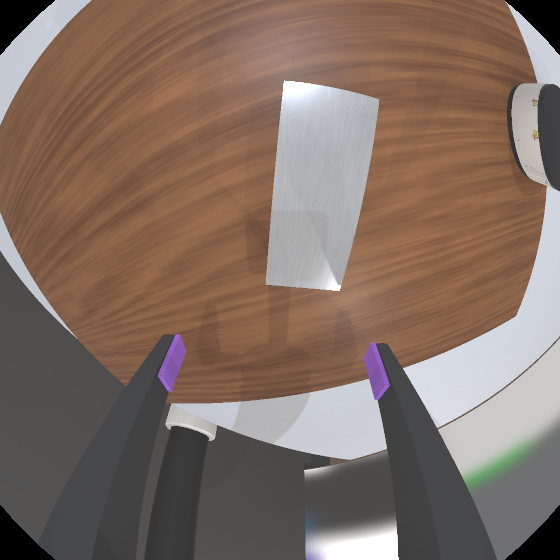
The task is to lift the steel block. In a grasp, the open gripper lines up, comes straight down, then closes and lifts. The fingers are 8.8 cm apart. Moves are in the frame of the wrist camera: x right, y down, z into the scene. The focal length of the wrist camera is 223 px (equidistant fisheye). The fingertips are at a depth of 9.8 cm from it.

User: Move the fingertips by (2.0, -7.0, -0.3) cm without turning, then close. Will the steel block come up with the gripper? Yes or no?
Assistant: Yes
